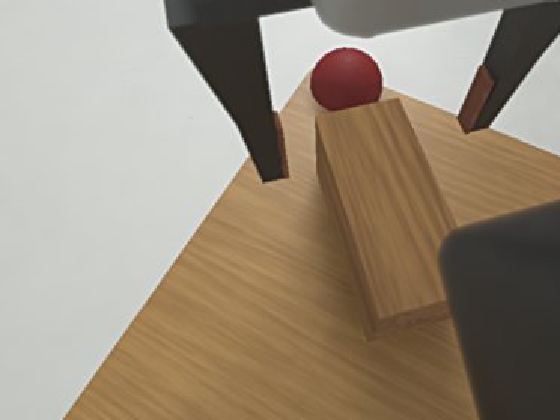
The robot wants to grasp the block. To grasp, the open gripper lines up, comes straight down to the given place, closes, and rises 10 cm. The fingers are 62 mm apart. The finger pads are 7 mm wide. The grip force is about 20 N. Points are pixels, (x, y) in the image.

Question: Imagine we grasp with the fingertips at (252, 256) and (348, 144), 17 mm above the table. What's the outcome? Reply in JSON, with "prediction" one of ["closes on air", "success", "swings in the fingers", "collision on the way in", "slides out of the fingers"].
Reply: {"prediction": "collision on the way in"}
